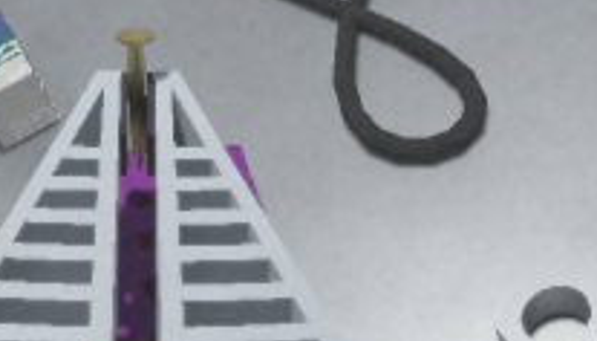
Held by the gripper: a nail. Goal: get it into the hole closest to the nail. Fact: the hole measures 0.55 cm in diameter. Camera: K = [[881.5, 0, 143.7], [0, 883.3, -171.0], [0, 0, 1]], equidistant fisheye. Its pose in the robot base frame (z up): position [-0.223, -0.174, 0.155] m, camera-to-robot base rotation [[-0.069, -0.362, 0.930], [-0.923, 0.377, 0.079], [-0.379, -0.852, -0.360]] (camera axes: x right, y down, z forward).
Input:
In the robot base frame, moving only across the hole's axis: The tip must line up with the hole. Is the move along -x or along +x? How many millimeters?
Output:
+x, 0.9 mm

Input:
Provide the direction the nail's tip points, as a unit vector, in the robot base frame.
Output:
[-0.22, 0.35, -0.91]

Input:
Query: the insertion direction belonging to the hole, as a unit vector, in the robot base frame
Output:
[-0.02, 0.42, -0.91]

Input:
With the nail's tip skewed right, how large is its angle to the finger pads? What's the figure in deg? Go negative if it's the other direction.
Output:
2

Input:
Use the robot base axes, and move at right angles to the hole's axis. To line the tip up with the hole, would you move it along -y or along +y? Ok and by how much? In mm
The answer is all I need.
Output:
-y, 0.3 mm

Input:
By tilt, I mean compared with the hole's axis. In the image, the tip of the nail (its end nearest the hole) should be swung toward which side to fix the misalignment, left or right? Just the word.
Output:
left

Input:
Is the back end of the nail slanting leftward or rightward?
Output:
It slants leftward.

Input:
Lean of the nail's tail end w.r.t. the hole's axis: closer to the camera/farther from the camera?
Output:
Farther

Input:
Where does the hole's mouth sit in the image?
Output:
(140, 197)

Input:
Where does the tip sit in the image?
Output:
(140, 169)

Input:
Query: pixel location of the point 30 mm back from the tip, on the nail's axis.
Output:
(135, 40)

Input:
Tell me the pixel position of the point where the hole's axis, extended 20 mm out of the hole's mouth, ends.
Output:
(144, 128)

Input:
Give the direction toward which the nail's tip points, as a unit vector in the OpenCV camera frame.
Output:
[0.03, 0.99, 0.15]

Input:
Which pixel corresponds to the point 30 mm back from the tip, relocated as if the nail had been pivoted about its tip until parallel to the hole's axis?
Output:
(146, 54)

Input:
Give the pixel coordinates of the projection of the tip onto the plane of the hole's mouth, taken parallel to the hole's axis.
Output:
(138, 200)
